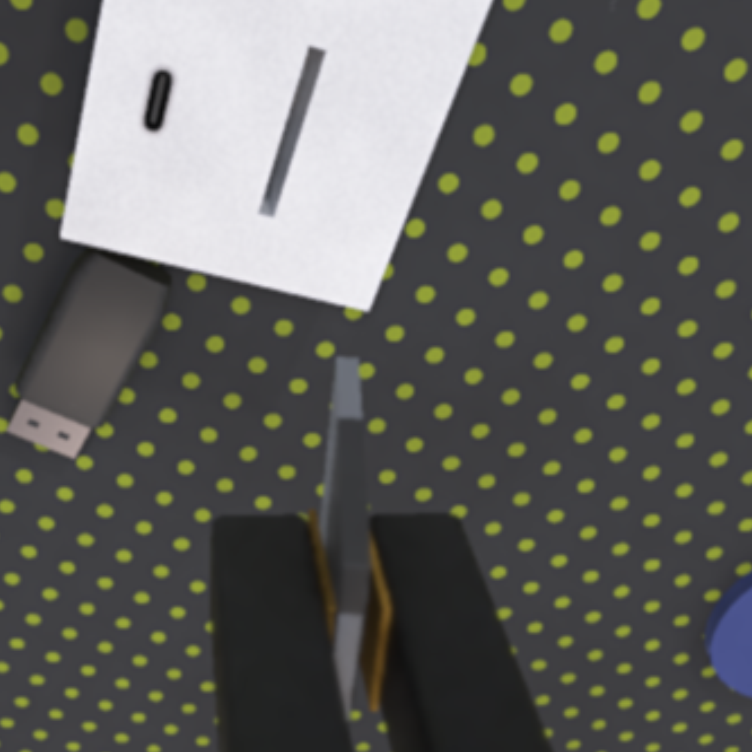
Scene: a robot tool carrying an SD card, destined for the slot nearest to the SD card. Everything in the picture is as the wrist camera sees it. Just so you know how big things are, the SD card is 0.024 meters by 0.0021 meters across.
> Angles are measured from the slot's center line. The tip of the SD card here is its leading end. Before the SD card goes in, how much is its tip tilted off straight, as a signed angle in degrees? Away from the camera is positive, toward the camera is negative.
+4.8°
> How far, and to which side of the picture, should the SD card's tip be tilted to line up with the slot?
3.4° to the left
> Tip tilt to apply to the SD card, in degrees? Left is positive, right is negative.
+3.4°
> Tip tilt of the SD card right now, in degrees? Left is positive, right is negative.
-3.4°
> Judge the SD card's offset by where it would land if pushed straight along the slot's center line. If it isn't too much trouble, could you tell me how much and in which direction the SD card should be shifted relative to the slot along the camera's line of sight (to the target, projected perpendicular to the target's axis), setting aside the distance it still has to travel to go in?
5.7 mm toward the camera
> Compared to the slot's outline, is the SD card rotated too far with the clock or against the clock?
against
